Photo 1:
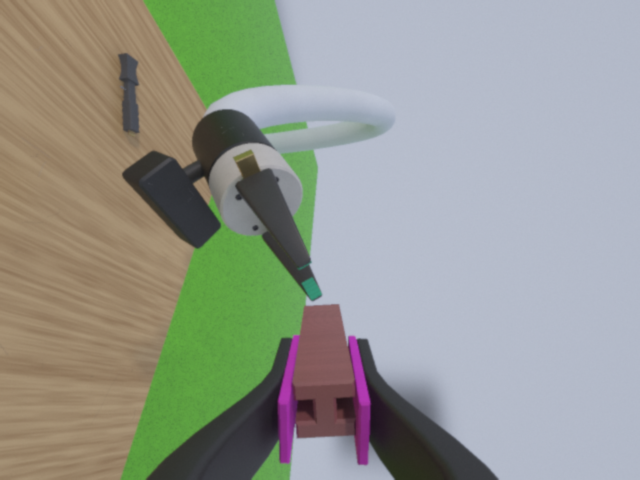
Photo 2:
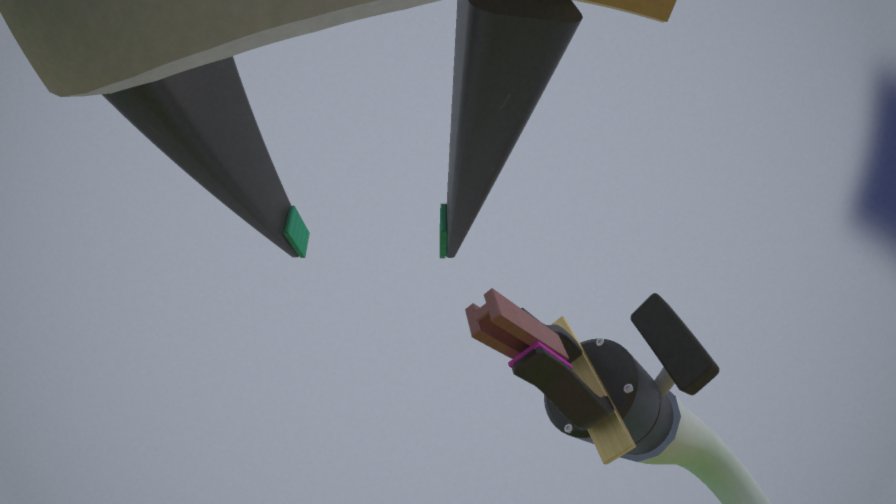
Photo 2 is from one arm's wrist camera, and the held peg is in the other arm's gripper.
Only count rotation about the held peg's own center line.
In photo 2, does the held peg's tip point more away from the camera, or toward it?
Toward

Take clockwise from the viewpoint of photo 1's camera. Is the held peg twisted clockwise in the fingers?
No
